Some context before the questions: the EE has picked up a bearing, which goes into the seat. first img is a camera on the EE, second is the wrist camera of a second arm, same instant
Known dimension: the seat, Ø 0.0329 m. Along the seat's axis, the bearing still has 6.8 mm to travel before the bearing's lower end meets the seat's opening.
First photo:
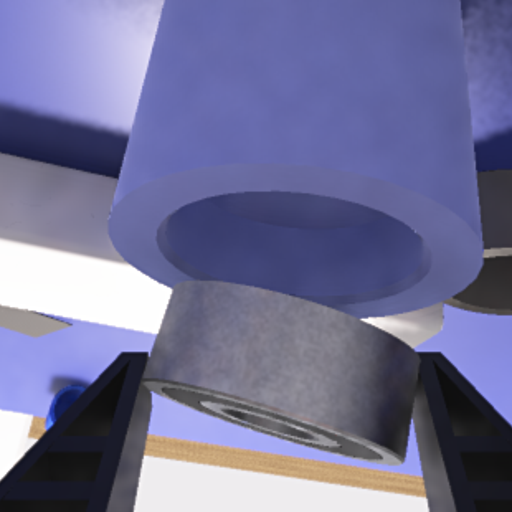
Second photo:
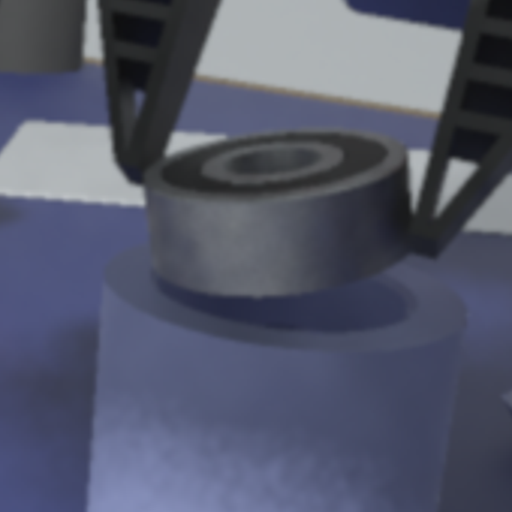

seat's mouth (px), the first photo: (292, 256)
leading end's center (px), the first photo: (292, 328)
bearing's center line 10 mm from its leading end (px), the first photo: (271, 413)
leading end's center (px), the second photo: (280, 247)
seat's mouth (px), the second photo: (281, 284)
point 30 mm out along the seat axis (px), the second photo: (306, 57)
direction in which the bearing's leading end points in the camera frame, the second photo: [0.14, 0.95, 0.28]
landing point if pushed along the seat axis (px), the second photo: (275, 298)
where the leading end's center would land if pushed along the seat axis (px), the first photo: (296, 275)

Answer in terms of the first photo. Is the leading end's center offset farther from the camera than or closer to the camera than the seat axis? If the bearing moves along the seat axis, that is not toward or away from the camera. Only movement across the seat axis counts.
farther

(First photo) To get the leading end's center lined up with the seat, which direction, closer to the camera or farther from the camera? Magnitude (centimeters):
0.62 cm closer

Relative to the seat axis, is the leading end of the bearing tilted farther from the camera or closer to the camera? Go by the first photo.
closer

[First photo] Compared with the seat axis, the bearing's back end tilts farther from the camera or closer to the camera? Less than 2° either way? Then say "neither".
farther

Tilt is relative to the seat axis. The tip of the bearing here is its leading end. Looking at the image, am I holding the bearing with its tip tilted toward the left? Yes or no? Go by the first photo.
No

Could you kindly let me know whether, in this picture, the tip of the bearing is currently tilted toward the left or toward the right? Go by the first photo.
The tip is tilted toward the right.

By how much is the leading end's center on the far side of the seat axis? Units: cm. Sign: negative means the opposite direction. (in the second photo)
-0.62

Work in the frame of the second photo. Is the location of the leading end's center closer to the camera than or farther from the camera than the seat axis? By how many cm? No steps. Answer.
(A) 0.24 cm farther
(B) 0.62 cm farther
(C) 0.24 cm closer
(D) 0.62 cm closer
D
